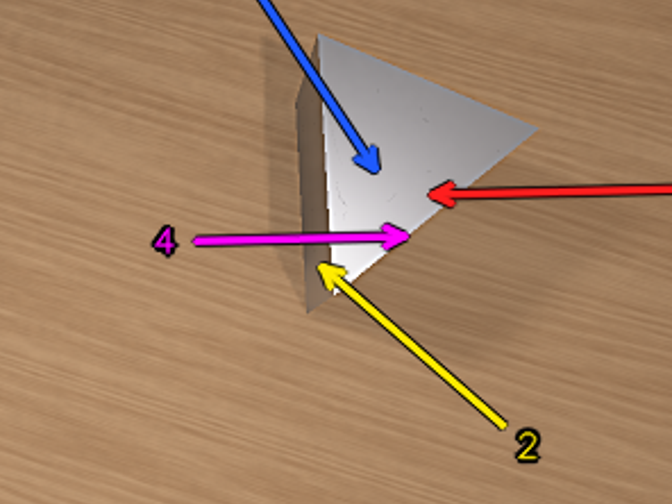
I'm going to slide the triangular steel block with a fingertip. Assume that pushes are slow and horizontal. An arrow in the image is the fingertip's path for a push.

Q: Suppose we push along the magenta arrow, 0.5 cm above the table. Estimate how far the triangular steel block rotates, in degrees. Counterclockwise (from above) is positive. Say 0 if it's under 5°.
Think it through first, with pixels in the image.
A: The push goes from (196, 241) to (403, 236).
In the image, it goes mostly right.
The center of mass is at (375, 175). Projected to the push's height, it's at (361, 192).
The push's line passes below the center of mass.
Pushing right, below the center of mass, turns it counterclockwise.
Answer: 62
